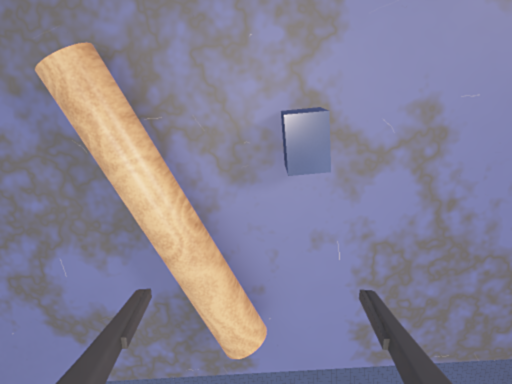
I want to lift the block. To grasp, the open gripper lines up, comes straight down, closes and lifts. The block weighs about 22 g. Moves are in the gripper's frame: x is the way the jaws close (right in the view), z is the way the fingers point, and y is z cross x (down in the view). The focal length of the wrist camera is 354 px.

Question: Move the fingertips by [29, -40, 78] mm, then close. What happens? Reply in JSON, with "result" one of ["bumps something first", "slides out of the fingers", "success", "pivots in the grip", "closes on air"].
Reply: {"result": "closes on air"}
